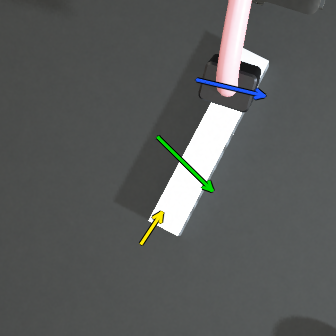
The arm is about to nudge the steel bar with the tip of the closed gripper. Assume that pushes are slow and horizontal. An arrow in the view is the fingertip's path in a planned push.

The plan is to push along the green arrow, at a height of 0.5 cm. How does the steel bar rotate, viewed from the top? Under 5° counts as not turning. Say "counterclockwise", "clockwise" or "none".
counterclockwise
